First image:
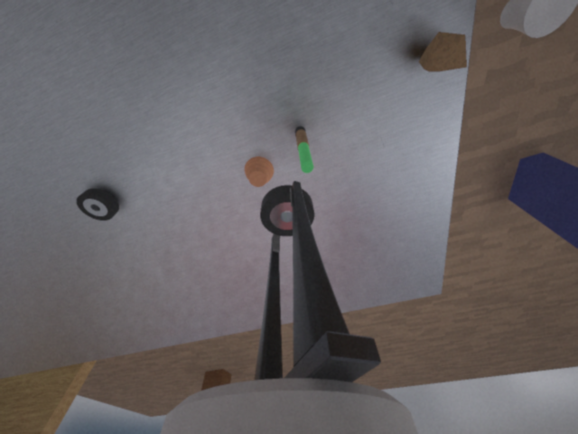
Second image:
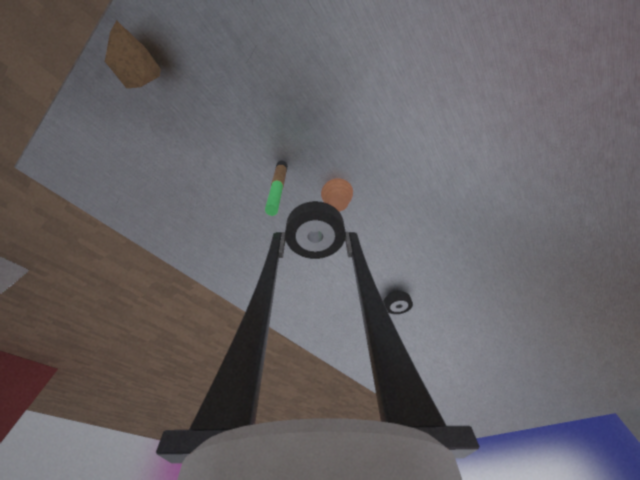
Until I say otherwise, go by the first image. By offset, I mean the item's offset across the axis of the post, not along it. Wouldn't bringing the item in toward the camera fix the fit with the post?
Yes
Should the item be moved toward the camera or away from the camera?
toward the camera
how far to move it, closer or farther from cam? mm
closer, 25.7 mm
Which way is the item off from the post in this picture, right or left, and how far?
Left, 18.1 mm
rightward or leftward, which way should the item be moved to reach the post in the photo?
rightward
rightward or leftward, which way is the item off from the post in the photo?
leftward
